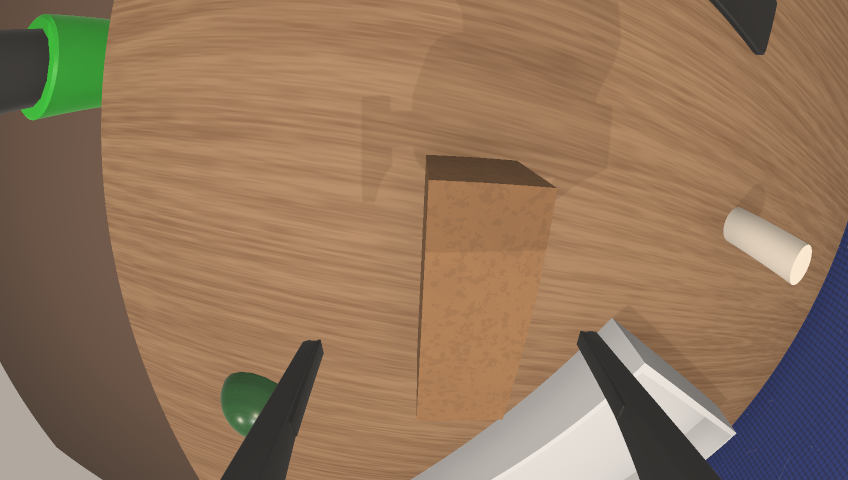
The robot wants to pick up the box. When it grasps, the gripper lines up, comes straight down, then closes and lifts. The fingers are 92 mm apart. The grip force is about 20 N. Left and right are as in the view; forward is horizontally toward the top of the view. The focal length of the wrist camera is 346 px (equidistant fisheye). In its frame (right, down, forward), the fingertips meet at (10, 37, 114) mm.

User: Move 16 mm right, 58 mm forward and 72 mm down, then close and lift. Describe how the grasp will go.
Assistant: The fingers miss it, and close on air.

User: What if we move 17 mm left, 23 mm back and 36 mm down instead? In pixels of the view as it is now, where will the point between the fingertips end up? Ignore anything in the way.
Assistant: (409, 334)

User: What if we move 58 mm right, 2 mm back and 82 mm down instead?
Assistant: (541, 250)

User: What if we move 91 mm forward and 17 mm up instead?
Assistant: (474, 41)

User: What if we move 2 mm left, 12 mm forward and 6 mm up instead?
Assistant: (449, 330)

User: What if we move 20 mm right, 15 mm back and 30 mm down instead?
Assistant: (492, 327)

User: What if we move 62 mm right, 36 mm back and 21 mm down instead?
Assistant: (573, 366)

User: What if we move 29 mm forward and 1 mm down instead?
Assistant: (458, 272)

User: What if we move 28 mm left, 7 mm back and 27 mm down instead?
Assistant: (382, 317)
